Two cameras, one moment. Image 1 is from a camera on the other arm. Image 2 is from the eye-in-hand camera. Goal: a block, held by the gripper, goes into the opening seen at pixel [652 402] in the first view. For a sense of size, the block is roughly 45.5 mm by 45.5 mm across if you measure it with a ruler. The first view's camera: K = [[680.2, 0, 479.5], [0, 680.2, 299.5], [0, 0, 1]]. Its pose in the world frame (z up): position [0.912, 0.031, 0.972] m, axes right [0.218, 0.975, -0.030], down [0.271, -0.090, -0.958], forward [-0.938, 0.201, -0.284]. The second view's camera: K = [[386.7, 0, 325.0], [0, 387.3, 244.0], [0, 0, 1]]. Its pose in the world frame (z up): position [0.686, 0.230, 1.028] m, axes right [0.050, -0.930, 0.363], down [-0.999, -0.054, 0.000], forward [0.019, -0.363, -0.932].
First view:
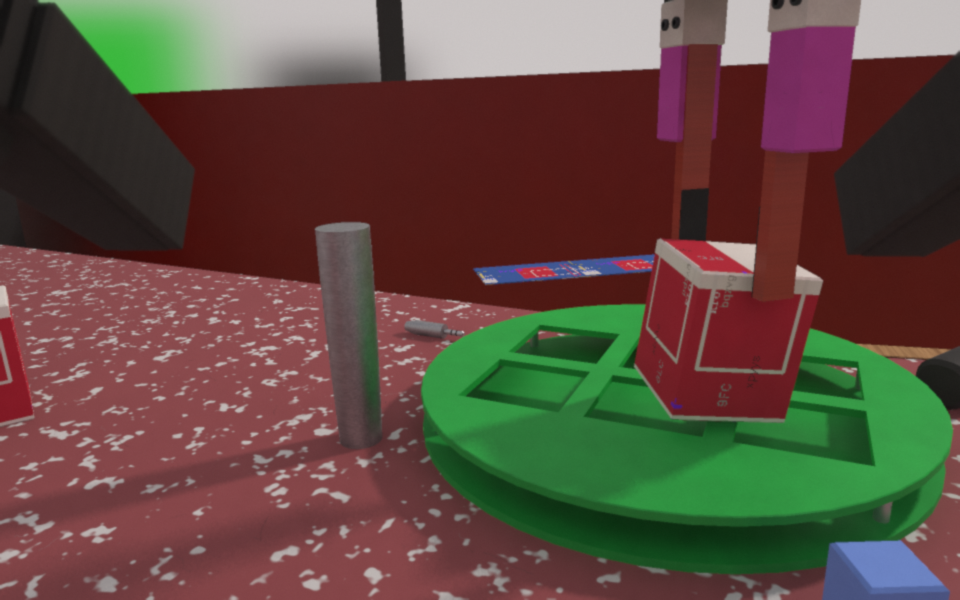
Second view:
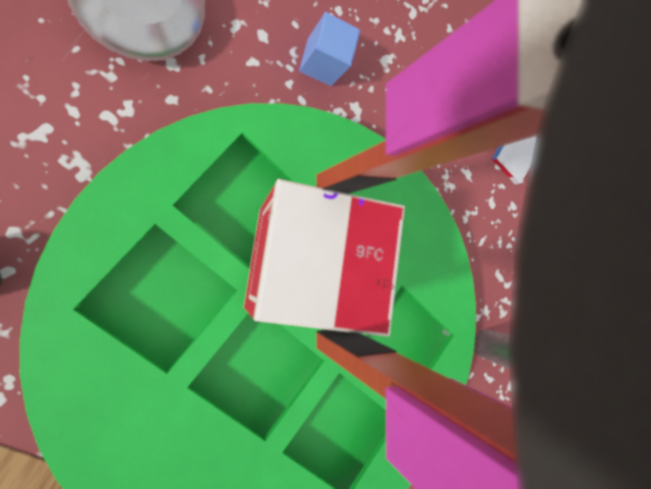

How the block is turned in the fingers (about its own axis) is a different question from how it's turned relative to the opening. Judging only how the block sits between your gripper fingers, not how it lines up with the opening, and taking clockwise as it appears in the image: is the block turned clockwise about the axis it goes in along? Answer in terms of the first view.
Yes
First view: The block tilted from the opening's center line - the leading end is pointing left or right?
left
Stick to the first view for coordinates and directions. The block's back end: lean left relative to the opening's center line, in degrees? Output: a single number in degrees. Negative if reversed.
-8
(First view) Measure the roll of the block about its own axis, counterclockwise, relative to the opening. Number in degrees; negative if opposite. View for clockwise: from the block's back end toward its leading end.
31
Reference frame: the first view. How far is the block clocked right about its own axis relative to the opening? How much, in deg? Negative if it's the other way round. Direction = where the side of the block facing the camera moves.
31
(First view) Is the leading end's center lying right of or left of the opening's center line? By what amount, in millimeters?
20 mm right
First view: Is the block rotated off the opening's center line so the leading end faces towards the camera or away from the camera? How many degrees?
1 degree away
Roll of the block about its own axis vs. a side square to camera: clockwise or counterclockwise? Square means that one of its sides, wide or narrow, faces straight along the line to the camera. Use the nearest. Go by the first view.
counterclockwise
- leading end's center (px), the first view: (703, 394)
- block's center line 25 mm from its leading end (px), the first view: (716, 339)
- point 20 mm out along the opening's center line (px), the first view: (654, 358)
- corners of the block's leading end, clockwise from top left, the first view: (636, 369), (730, 373), (780, 423), (672, 419)
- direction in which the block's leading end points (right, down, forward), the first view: [-0.09, 0.94, 0.34]
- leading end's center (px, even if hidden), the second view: (299, 265)
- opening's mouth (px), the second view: (332, 279)
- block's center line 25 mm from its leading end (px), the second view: (311, 263)
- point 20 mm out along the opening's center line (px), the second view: (349, 283)
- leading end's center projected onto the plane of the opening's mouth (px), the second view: (296, 265)
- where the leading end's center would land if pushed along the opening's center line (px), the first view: (703, 403)
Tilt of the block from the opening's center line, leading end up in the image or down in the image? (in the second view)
down
